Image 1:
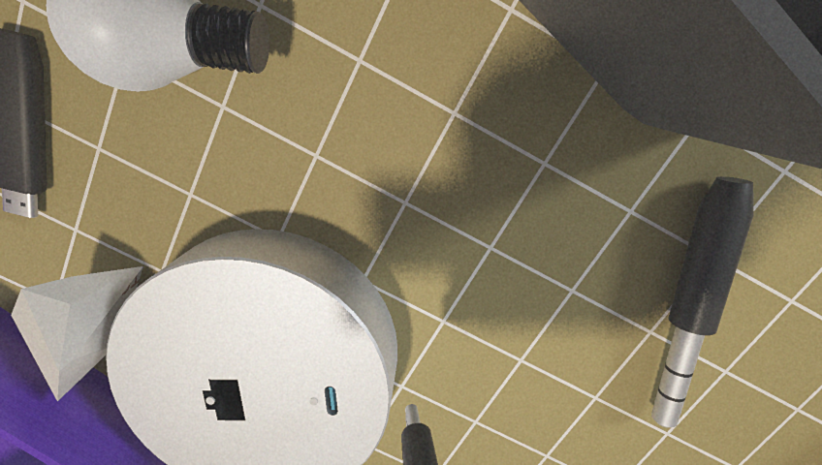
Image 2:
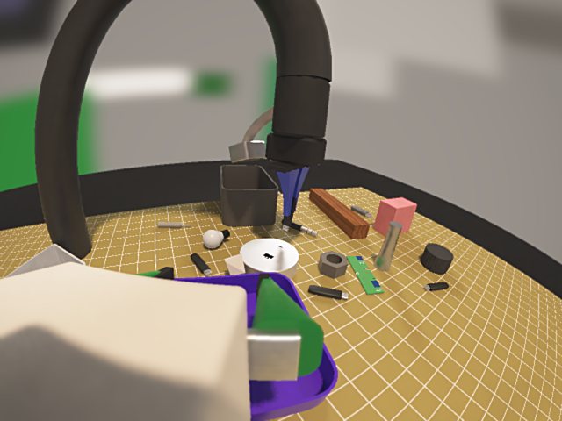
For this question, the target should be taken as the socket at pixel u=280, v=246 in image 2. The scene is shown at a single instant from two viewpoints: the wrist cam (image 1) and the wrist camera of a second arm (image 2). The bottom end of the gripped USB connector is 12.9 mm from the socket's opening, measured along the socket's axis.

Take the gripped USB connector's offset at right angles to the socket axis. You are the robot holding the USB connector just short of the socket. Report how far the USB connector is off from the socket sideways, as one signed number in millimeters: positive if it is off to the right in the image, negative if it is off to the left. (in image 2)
+3.8 mm
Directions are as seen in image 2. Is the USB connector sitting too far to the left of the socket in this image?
No
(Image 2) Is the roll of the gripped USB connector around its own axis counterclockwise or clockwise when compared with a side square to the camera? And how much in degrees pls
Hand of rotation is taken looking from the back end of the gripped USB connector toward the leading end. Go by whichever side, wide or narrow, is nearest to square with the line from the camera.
Unclear from this view: somewhere between 80° clockwise and 14° clockwise. I'd look again from closer, or from another side.
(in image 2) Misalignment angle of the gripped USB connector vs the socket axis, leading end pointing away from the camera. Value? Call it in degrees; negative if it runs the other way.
-8
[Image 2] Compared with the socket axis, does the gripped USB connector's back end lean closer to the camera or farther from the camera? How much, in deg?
Farther, 8°
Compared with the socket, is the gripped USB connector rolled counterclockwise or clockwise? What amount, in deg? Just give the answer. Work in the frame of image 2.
0°
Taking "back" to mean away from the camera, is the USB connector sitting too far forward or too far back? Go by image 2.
too far back
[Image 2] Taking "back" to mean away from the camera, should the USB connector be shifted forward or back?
forward
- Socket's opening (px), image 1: [331, 401]
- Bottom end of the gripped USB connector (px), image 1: [411, 419]
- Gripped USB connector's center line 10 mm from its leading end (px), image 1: [418, 458]
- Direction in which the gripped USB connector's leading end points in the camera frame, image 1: [-0.13, -0.36, 0.93]
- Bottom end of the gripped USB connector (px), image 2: [285, 230]
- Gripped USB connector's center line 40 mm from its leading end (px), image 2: [292, 200]
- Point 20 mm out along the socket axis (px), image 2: [281, 232]
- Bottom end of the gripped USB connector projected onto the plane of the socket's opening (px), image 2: [284, 238]
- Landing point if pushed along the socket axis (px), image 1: [415, 379]
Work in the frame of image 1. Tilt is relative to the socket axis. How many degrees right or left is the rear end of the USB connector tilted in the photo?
11° right.
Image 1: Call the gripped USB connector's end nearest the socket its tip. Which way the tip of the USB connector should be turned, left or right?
It should be turned to the right.
